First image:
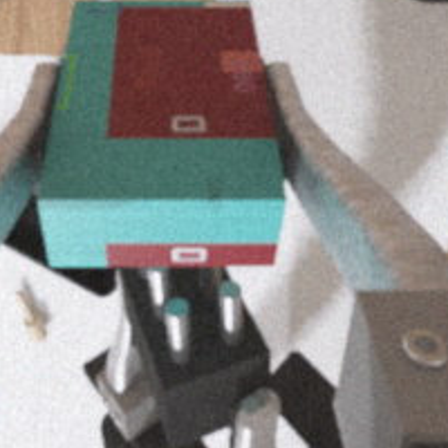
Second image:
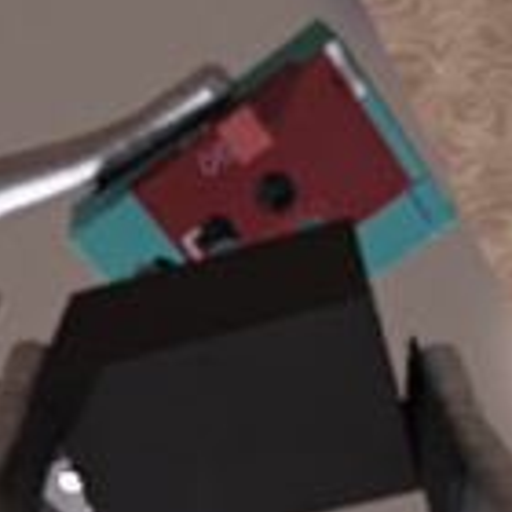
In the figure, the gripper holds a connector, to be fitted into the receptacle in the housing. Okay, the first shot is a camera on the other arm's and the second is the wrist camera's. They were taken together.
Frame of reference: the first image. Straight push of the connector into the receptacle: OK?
No. Tilt the connector's rear end 4° to the left and 6° away from the viewer, pivoting on its leading end. Twist it 19° anticlockwise, as seen from its rear end. Shift the connector 7 mm to the left and 1 mm toward the viewer. Then slide it straight in.
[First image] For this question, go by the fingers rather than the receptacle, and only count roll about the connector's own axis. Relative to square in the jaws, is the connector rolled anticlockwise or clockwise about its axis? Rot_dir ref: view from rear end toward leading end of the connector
Anticlockwise
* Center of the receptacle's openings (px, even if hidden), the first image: (152, 176)
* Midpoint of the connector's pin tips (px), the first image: (183, 256)
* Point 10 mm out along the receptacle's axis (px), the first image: (153, 209)
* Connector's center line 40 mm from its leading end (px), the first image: (192, 360)
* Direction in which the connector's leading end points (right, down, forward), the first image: [-0.08, -0.82, -0.56]
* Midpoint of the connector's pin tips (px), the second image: (240, 292)
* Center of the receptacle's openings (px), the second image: (240, 260)
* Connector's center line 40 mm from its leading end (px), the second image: (232, 432)
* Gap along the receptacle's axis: 28 mm
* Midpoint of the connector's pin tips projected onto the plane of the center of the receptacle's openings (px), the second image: (222, 227)
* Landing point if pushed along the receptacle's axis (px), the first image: (187, 172)
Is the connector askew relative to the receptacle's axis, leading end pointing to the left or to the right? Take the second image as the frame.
Right
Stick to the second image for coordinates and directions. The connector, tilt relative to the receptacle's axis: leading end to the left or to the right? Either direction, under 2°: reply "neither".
Right
